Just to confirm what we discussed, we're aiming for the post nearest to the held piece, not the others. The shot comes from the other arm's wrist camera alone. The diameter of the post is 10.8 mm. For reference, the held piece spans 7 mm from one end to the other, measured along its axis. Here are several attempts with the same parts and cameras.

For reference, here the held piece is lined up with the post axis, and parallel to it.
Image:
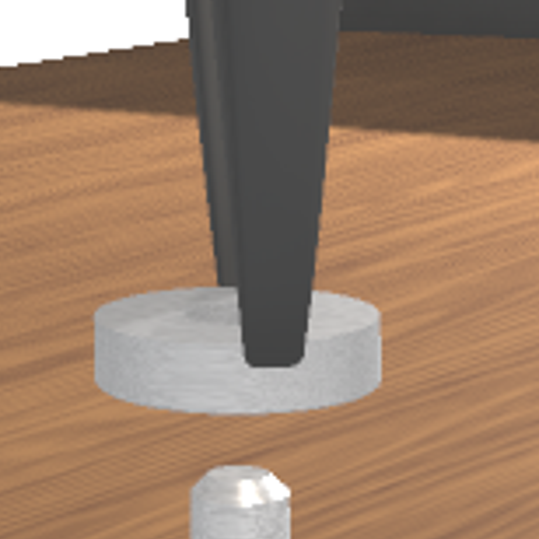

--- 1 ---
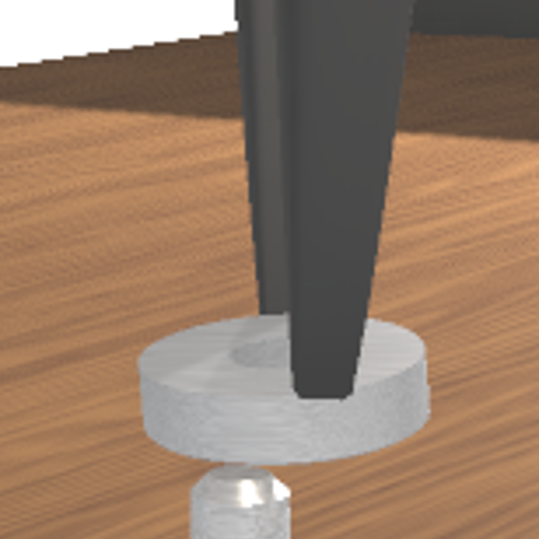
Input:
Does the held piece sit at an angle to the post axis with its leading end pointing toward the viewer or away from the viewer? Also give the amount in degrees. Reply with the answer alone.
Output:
Away, 4 degrees

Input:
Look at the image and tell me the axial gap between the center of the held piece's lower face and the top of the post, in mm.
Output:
6.0 mm

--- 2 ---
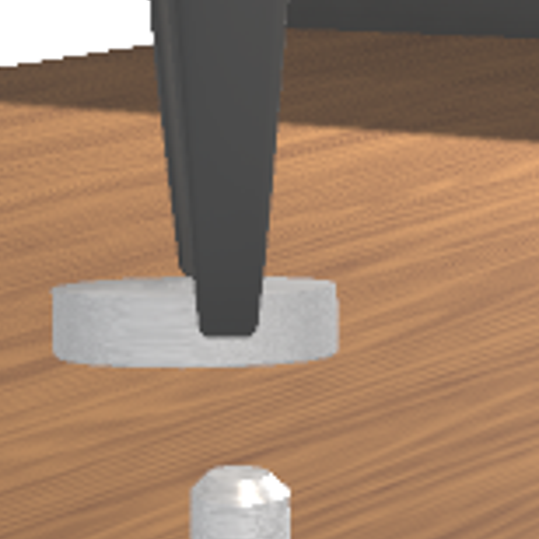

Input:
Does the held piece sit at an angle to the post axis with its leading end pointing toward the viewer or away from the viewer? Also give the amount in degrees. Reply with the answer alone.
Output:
Toward, 7 degrees

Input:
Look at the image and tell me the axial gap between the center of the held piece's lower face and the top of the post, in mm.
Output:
13.5 mm
